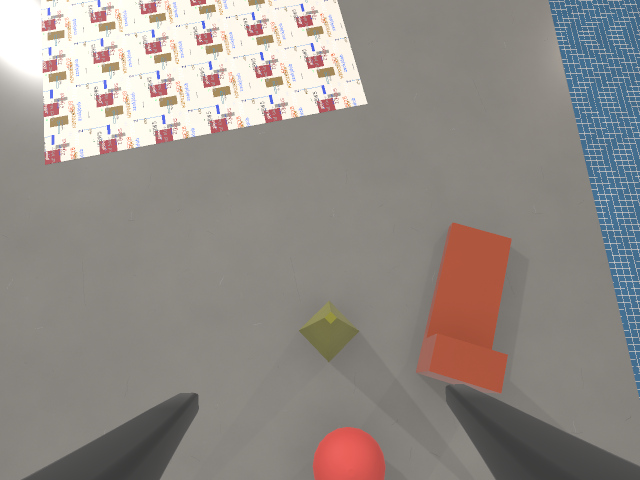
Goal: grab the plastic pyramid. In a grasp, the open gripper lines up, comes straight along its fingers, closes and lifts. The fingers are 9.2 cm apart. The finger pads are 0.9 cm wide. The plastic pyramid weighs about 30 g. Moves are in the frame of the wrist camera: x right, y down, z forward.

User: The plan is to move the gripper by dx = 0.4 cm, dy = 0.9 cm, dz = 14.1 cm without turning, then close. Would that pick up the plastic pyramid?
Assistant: No

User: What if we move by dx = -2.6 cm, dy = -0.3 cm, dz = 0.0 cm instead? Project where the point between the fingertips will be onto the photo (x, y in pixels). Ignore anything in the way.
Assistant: (253, 390)

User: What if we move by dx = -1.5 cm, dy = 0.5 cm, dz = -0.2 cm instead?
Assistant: (282, 414)

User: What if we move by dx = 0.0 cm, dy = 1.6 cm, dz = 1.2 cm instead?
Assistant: (322, 427)

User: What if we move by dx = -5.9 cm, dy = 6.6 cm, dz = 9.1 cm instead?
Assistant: (218, 455)
